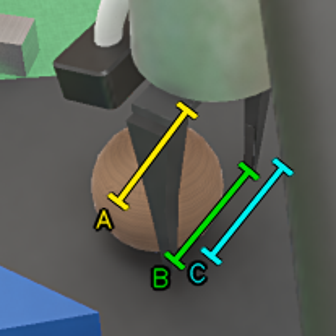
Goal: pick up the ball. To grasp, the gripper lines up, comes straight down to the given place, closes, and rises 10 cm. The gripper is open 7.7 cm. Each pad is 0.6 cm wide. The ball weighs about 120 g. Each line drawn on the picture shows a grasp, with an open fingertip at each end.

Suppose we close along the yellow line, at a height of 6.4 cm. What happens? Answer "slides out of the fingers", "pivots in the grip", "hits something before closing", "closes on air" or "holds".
slides out of the fingers
